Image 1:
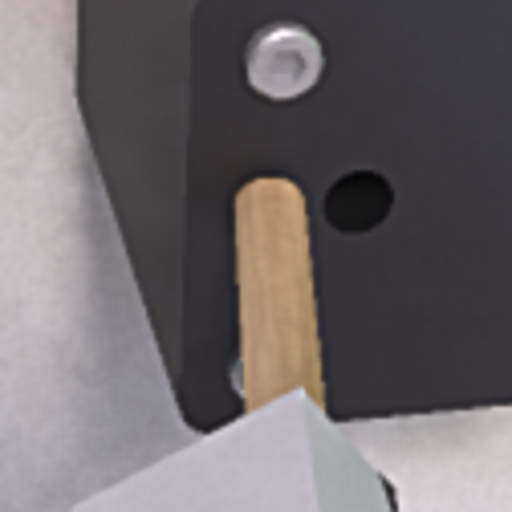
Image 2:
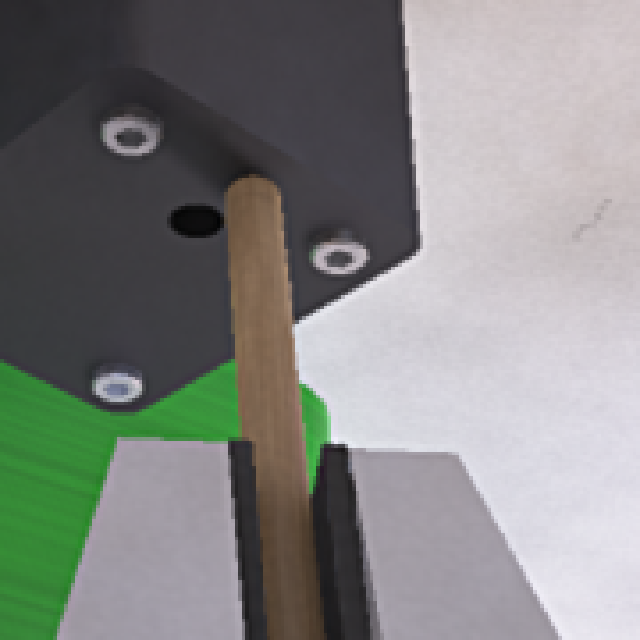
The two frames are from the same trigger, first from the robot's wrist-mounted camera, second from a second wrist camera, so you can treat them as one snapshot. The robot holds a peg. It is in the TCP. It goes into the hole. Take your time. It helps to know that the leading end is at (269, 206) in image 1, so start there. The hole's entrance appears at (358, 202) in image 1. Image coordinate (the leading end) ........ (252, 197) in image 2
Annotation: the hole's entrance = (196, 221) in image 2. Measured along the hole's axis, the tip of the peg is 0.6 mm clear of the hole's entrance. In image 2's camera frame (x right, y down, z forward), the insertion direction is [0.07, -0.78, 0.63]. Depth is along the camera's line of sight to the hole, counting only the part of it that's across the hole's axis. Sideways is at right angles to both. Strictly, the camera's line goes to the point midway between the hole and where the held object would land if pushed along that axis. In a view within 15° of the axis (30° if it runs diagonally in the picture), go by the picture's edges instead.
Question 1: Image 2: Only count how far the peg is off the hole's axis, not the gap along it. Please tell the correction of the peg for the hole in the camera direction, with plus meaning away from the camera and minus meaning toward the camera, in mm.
+4.0 mm
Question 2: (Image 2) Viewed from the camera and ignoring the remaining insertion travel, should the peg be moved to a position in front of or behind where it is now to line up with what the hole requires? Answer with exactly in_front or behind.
behind
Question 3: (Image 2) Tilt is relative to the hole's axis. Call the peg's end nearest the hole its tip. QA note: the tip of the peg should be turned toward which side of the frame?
Right
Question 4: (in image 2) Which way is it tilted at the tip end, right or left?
left
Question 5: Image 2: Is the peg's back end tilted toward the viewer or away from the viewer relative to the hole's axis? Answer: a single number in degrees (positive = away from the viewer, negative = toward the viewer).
-11.7
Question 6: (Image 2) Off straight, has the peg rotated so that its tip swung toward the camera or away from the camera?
Away from the camera
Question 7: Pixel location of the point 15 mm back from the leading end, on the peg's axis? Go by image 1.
(281, 366)
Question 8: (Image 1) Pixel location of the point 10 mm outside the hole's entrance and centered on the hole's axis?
(403, 288)
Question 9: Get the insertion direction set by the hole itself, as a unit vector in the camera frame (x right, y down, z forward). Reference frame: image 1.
[-0.22, -0.53, 0.82]
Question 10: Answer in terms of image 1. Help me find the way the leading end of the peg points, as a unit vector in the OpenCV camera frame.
[-0.03, -0.62, 0.79]
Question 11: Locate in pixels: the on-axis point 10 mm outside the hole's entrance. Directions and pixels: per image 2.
(194, 323)
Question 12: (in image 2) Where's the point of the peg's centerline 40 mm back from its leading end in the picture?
(287, 615)
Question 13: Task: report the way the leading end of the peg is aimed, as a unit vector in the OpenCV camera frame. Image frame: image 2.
[0.03, -0.63, 0.77]
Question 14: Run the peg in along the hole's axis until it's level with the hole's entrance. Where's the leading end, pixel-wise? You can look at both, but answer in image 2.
(252, 191)
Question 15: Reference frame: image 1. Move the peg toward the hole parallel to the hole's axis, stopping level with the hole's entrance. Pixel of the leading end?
(267, 201)
